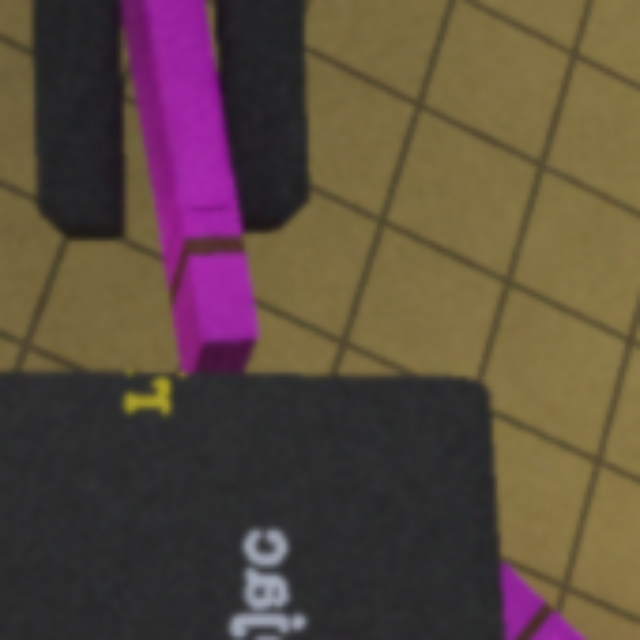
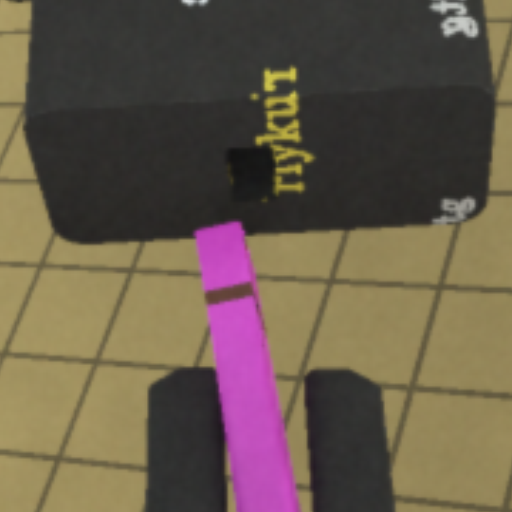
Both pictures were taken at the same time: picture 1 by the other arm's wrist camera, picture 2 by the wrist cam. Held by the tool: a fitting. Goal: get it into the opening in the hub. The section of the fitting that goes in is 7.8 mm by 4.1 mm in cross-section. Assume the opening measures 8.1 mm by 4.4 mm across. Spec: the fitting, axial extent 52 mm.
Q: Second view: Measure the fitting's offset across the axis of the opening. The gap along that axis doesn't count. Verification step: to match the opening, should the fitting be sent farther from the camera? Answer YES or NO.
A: NO
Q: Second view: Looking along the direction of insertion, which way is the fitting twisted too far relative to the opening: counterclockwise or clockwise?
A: counterclockwise
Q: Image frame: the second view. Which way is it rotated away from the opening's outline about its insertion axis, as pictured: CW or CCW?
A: CCW
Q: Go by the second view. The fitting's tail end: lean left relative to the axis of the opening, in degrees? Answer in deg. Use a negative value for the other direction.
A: -7
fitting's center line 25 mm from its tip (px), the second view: x=267, y=495
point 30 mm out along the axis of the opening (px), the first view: x=179, y=75
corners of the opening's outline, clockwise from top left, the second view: x=224, y=148, x=274, y=145, x=278, y=199, x=231, y=202
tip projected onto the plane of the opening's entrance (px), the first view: x=223, y=455
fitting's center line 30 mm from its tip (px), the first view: x=162, y=8
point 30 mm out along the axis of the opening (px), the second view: x=259, y=468
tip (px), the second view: x=224, y=248
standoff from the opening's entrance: 7 mm
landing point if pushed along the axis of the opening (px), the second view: x=224, y=186
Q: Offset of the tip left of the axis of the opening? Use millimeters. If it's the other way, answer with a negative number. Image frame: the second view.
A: 3
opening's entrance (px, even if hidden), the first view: x=186, y=446
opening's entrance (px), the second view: x=252, y=174
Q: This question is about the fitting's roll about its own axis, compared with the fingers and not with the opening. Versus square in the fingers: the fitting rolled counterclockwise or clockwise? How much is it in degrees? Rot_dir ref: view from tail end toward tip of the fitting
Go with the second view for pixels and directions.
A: counterclockwise, 12°
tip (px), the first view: x=221, y=366
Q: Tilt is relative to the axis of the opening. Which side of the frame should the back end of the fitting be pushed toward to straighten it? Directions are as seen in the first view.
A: Right
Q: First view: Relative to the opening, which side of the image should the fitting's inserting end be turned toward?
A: Left
